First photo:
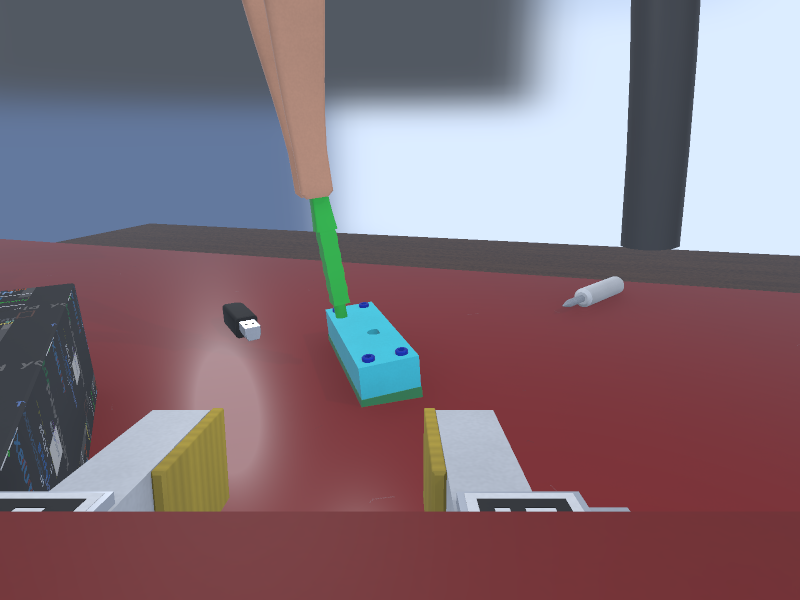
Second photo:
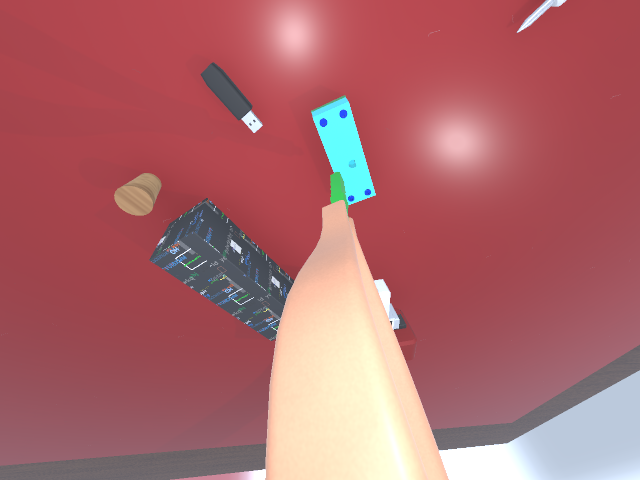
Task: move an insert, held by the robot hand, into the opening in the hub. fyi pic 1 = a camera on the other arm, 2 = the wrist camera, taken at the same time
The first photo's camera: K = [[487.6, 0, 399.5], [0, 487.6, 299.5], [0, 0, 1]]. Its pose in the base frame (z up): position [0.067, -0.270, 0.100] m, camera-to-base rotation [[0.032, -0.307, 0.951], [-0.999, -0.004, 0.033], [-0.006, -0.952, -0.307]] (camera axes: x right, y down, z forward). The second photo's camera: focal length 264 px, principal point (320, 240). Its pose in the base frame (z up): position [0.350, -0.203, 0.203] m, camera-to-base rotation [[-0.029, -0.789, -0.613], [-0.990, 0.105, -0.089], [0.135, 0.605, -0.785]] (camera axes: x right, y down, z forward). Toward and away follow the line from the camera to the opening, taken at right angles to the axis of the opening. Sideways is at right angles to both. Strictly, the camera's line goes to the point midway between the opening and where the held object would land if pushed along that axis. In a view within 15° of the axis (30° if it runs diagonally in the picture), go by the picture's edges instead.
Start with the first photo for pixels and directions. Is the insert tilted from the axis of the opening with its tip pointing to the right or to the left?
Right
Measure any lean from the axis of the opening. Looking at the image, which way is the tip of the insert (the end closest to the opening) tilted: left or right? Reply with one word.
right
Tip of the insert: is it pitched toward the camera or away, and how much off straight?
Toward, 3°
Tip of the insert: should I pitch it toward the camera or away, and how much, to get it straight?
Away, 3°
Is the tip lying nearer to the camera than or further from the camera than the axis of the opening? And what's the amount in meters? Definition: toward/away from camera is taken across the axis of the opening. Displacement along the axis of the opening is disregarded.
0.0017 m nearer
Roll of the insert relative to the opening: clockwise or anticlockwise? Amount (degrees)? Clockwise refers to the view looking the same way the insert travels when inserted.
Can't tell exactly from this view: somewhere between 21° clockwise and 9° anticlockwise. I'd look again from closer, or from another side.
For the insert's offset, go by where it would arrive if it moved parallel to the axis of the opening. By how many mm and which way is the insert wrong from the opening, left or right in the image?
13.4 mm left
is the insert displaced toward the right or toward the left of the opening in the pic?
toward the left
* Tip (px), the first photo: (342, 316)
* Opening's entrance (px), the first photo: (374, 331)
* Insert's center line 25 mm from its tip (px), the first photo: (331, 261)
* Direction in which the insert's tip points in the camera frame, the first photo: [0.16, 0.95, 0.28]
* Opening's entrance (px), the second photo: (352, 164)
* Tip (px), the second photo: (337, 175)
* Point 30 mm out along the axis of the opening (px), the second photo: (360, 182)
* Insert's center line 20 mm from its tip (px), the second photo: (338, 187)
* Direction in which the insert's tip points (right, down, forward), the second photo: [0.02, -0.60, 0.80]
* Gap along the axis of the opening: 0.0097 m
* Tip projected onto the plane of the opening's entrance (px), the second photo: (335, 169)
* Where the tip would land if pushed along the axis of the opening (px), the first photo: (345, 336)
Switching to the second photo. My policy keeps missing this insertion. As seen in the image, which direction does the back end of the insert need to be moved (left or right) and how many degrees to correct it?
Right, 4 degrees
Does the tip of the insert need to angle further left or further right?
Further left
